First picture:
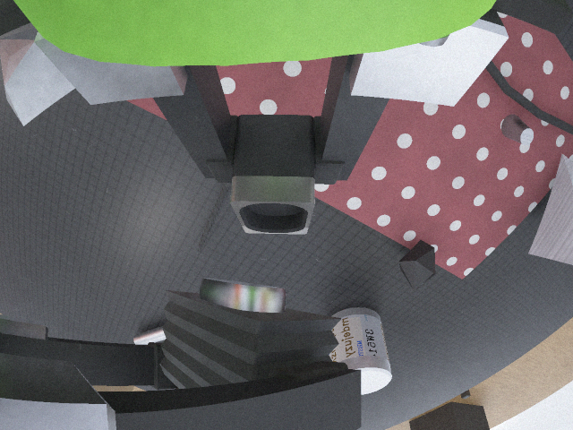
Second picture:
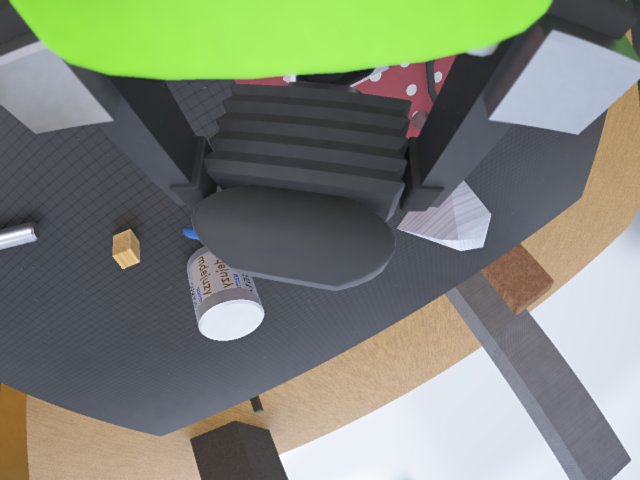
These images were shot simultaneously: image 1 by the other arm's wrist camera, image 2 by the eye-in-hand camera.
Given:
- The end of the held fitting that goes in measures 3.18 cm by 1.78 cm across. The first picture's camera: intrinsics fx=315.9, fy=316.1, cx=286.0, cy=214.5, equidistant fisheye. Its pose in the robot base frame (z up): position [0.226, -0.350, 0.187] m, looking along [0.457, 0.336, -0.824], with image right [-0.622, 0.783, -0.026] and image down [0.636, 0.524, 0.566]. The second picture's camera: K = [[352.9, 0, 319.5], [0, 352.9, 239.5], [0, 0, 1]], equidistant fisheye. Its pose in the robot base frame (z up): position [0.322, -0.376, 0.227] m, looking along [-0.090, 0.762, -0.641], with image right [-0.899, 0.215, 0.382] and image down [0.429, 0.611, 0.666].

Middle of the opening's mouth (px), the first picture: (274, 220)
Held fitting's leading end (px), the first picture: (241, 283)
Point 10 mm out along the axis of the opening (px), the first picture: (273, 250)
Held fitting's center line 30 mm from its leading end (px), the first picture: (232, 377)
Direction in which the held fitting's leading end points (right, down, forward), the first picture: [0.10, -0.98, 0.20]
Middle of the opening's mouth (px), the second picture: (334, 72)
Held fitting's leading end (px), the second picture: (322, 98)
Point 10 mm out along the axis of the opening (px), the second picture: (333, 91)
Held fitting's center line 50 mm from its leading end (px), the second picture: (293, 237)
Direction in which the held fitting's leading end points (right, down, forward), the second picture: [0.18, -0.96, 0.23]
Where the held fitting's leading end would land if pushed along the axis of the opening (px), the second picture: (325, 55)
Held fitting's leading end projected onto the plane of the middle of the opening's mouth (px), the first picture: (244, 216)
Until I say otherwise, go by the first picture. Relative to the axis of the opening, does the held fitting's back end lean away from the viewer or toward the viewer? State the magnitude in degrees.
Away, 6°
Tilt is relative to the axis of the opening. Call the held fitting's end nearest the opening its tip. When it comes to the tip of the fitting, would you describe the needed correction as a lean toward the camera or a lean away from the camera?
Away
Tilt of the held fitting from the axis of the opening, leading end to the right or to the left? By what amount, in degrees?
Right, 4°
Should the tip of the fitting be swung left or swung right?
It should be swung left.
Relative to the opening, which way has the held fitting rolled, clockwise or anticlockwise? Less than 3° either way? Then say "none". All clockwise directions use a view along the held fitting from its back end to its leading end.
Clockwise
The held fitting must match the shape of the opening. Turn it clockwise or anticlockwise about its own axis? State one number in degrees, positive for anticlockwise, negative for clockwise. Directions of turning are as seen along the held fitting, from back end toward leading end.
42
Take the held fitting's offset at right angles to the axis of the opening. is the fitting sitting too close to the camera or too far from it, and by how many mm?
too close to the camera, 4 mm
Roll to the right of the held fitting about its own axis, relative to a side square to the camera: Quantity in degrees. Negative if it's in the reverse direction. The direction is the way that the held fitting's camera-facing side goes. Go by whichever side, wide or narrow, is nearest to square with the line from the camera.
34
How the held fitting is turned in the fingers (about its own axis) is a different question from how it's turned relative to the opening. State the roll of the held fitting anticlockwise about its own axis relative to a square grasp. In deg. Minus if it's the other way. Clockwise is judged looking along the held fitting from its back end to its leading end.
4
